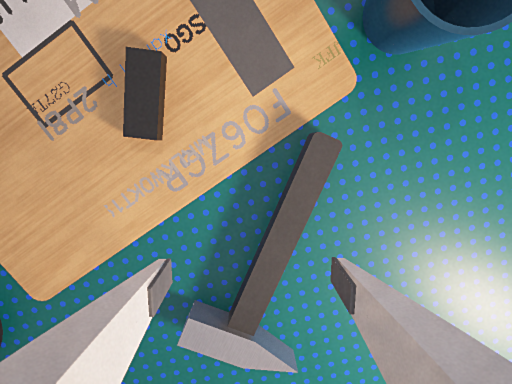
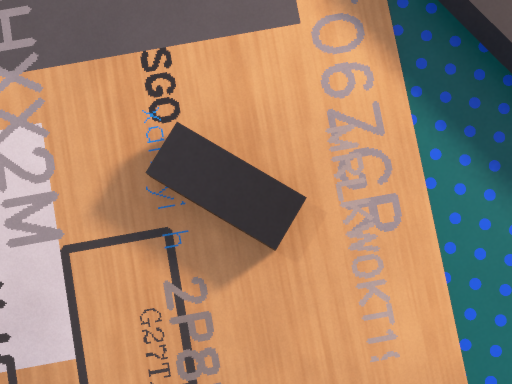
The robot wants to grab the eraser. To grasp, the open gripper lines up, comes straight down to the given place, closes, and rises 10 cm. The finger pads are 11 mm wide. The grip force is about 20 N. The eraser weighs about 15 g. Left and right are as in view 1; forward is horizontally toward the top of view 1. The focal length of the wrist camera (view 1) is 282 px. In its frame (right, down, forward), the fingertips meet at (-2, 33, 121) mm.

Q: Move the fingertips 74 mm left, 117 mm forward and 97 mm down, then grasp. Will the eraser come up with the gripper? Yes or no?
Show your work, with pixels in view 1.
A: Open fingertips: (91, 48) and (191, 49)
Their height above the table: 8 mm
Way in: clear.
The fingers overlap it by 5 mm from their tips.
Width at the pads: 23 mm
Once gripped, the pads press on it head-on.
Weight: about 15 g
Center of mass: (145, 96), 29 mm horizontally from the middle of where it's gripped
The pads can hold that.
Answer: Yes
